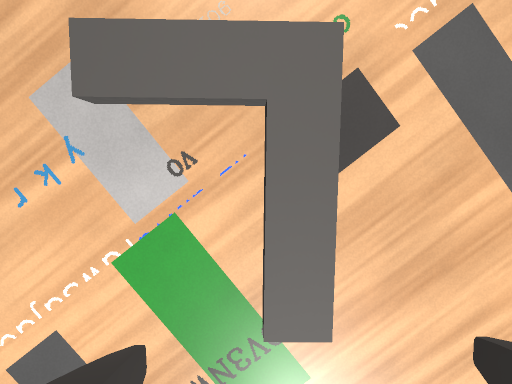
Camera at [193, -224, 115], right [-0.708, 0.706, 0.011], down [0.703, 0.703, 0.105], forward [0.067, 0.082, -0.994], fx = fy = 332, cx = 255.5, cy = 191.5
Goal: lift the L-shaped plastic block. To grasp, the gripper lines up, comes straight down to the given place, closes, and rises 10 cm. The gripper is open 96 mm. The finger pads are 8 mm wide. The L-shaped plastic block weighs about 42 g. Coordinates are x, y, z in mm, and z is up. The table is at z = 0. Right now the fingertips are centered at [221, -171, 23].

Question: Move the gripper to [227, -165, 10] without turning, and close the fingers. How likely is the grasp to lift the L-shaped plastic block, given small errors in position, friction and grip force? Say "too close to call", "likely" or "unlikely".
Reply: unlikely

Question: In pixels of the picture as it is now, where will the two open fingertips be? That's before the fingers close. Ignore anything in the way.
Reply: [159, 358] and [445, 351]

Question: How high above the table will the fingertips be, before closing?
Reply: 10 mm
